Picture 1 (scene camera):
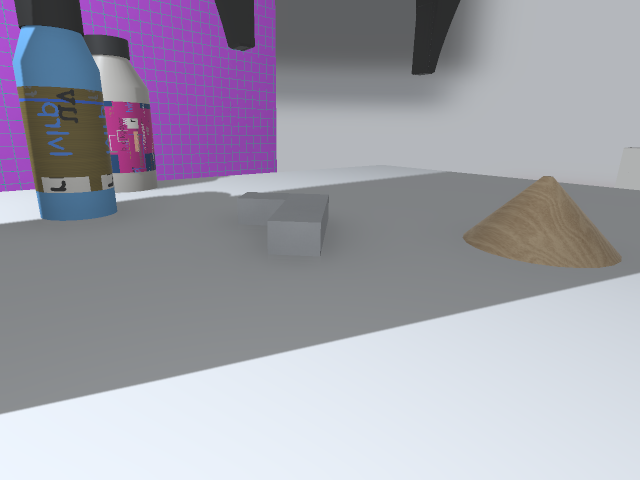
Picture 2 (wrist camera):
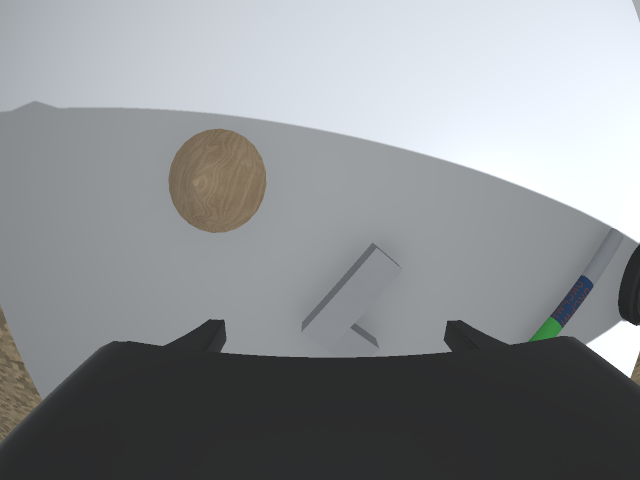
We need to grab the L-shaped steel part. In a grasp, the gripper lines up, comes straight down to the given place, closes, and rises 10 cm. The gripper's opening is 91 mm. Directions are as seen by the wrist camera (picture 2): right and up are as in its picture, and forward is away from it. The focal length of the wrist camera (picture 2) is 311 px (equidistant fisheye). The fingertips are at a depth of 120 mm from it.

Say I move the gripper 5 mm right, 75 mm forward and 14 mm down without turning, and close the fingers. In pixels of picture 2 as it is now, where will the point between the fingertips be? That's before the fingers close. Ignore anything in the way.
[339, 319]

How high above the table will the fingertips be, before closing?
8 mm

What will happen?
It's held firmly, and lifts cleanly.
